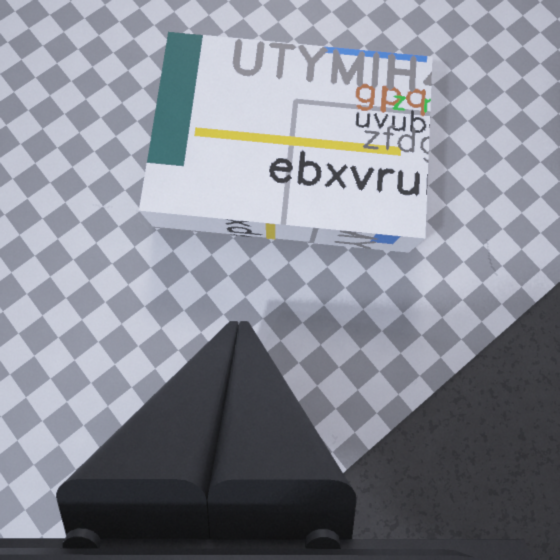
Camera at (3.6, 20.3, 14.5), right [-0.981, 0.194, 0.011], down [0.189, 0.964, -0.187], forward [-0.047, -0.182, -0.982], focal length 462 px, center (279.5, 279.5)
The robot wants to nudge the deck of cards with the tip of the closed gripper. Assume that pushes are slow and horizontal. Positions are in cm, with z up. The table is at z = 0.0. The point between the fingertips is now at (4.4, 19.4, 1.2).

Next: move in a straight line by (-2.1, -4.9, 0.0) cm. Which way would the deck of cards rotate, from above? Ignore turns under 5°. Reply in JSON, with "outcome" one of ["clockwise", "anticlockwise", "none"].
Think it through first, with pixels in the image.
The push goes from (239, 344) to (280, 173).
In the image, it goes mostly up.
The center of mass is at (290, 143). Projected to the push's height, it's at (290, 138).
The push's line passes through the center of mass.
Pushing up, through the center of mass, slides it with almost no turn.
Answer: {"outcome": "none"}
